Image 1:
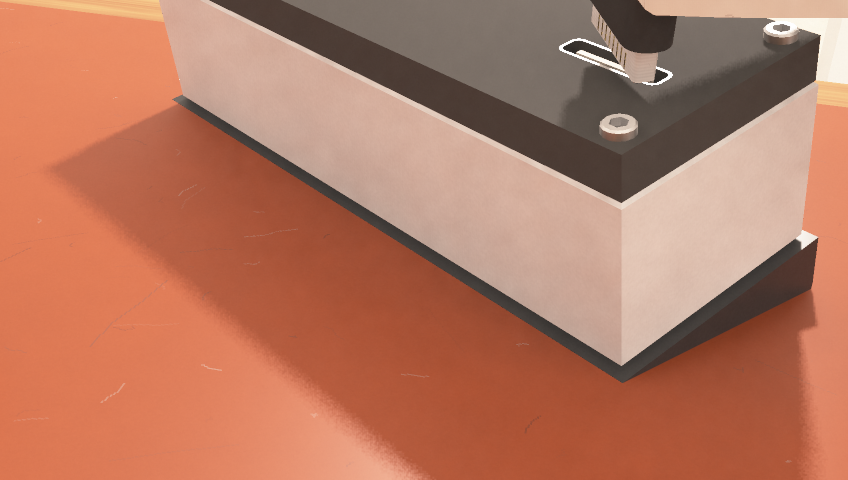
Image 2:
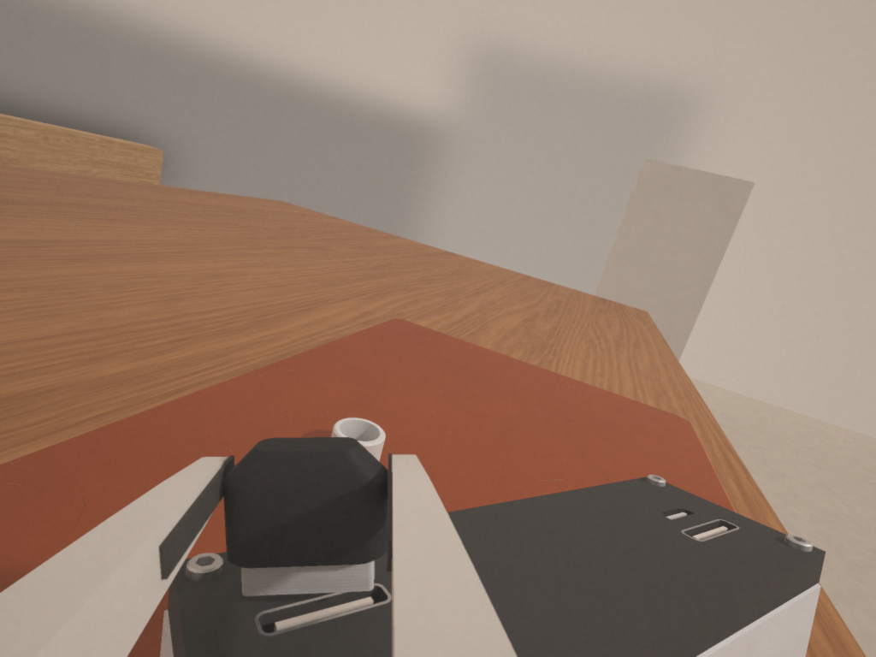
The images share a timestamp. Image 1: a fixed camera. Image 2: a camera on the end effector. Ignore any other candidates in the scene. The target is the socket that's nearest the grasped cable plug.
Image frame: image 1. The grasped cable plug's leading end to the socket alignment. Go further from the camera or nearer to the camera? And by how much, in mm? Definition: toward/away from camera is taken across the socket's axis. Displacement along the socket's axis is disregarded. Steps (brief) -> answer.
Image 1: leading end at (621, 49), socket at (614, 61)
Image 2: leading end at (310, 586), socket at (327, 607)
Let g be the gap along the axis, d the offset away from image 1's camera, and s the offset to the right in image 1
s ≈ 1.5 mm
In image 1 it looks 2.2 mm out along the axis: 0.89 g + 0.46 d = 2.2
In image 2 it looks -3.7 mm across the axis (right is positive): 0.92 d - 0.39 s = -3.7
Solving: g = 4.2 mm, d = -3.4 mm
So: 3.4 mm further
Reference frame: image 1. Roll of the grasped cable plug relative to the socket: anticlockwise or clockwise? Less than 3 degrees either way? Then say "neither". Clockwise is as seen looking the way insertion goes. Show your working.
Across its leading end, its midline runs from (610, 51) to (632, 48)
Matched to the socket, that would run from (613, 53) to (629, 45)
So it's rolled about 27° clockwise
So: clockwise
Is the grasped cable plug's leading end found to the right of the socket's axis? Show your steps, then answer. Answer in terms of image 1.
Leading end at (621, 49), socket at (614, 61)
Gap along the axis ≈ 4.2 mm
Pushed straight in, it lands at (621, 69)
Its miss has a component of 7.6 px to the right
Scale that way ≈ 5.11 px/mm
Offset = 7.6 / 5.11 = 1.5 mm
So: yes
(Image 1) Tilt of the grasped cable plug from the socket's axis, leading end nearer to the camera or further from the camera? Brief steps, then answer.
If it were straight, the grasped cable plug would be seen about 63° from end-on
It's seen about 59° from end-on
Its tail end leans 63 - 59 = 4° nearer to the camera, so its leading end points further from the camera
So: further
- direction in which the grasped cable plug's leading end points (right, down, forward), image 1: [0.01, 0.75, 0.66]
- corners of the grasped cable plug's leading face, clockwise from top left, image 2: (248, 580), (374, 575), (373, 592), (240, 597)
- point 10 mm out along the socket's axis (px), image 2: (333, 558)
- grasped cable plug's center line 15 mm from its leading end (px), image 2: (308, 513)
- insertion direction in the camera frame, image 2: [-0.14, 0.99, 0.09]
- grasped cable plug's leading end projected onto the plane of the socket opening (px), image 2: (307, 606)
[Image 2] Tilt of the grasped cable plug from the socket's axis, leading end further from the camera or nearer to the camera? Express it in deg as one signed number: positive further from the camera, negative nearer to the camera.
4
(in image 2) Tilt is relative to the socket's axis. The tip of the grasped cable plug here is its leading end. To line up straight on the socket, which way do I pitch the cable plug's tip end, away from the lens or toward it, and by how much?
Toward the lens, 4°
